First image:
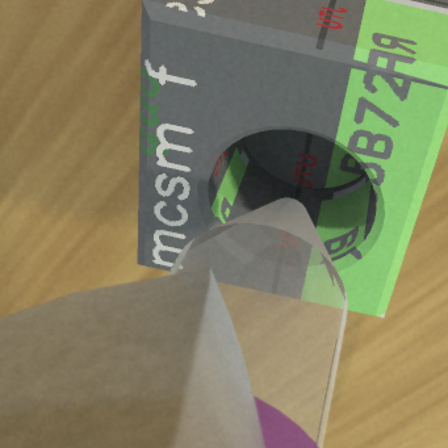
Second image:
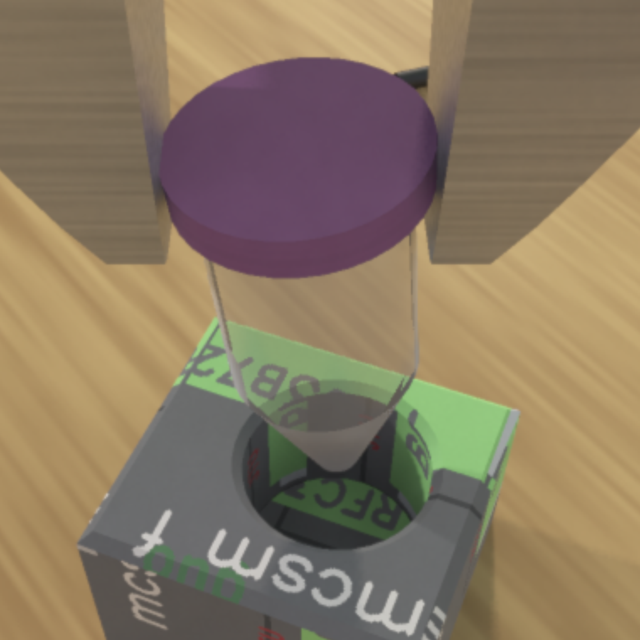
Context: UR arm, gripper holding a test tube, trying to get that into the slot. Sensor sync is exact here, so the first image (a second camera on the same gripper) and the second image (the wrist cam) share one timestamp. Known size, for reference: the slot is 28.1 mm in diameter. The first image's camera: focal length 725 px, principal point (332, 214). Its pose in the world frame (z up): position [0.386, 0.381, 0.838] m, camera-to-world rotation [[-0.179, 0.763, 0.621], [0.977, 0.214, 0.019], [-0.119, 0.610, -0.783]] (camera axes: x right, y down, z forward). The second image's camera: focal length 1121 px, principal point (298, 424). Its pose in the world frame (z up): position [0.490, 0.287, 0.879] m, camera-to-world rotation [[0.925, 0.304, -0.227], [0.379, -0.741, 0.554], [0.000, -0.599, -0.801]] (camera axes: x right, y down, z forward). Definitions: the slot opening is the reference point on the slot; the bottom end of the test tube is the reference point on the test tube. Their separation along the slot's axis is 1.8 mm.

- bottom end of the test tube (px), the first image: (288, 214)
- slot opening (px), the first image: (290, 207)
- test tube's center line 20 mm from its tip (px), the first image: (261, 290)
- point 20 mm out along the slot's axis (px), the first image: (267, 292)
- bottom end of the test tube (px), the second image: (337, 454)
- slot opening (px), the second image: (337, 461)
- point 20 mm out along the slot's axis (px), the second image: (341, 375)
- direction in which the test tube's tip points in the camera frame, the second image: [0.10, 0.60, 0.80]
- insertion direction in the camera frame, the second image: [0.00, 0.60, 0.80]
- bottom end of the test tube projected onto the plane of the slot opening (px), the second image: (337, 461)
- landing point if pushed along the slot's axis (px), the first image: (290, 207)
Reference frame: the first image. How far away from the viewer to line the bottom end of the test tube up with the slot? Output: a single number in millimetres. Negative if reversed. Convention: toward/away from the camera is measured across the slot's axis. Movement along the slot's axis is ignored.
0
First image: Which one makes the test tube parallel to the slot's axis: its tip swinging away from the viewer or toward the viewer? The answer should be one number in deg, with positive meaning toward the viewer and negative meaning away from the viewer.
5
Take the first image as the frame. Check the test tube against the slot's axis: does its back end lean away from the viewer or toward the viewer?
toward
